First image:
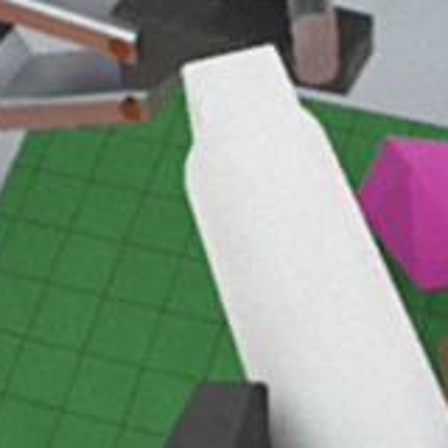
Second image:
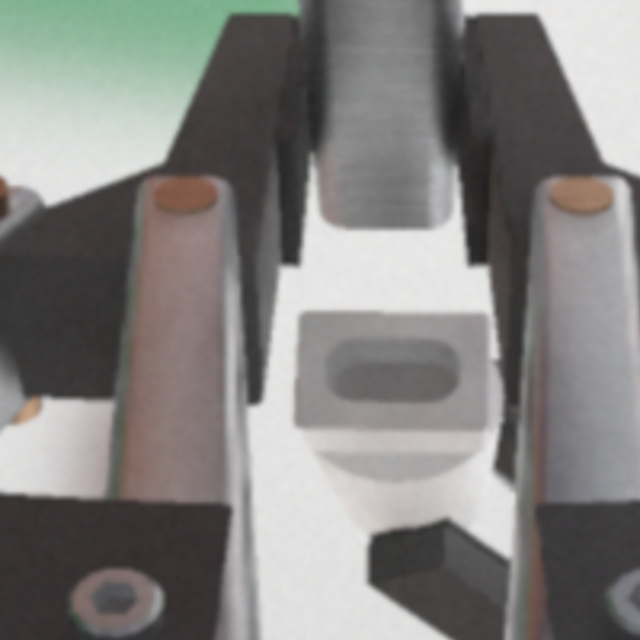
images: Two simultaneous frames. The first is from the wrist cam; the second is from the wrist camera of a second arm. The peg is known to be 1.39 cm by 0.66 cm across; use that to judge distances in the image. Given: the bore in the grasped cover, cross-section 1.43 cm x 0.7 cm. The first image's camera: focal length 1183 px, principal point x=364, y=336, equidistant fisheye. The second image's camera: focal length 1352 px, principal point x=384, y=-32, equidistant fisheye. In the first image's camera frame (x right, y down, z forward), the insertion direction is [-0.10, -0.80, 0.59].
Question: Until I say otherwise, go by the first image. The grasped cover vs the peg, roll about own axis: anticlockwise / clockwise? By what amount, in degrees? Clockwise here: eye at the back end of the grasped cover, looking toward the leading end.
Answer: 0.0°
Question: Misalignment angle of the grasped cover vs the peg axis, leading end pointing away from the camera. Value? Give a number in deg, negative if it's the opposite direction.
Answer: 1.6
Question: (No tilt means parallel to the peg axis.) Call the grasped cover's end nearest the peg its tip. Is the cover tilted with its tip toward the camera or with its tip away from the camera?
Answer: It's tilted 1.6° with its tip away from the camera.
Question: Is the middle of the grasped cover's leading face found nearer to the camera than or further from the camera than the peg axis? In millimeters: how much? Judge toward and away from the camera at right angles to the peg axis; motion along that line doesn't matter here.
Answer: 0.8 mm nearer
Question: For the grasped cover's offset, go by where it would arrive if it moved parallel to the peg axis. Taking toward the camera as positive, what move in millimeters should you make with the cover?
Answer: -0.8 mm
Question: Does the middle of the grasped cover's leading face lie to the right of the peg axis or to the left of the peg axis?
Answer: left
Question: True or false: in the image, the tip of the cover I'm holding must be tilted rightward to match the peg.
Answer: True
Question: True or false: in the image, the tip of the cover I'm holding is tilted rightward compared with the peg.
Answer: False
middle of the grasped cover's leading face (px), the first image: x=235, y=109
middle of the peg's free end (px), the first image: x=315, y=49
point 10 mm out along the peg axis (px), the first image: x=321, y=92
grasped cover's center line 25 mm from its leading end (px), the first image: x=280, y=228
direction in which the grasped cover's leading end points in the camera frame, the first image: [-0.31, -0.75, 0.59]
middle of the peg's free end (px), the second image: x=386, y=202
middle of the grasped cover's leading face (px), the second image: x=392, y=370
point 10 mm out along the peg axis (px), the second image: x=387, y=253
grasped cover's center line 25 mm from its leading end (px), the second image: x=401, y=417
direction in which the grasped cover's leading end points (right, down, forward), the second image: [-0.05, -0.51, -0.86]
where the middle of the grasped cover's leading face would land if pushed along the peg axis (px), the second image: x=391, y=312
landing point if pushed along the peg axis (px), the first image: x=232, y=52
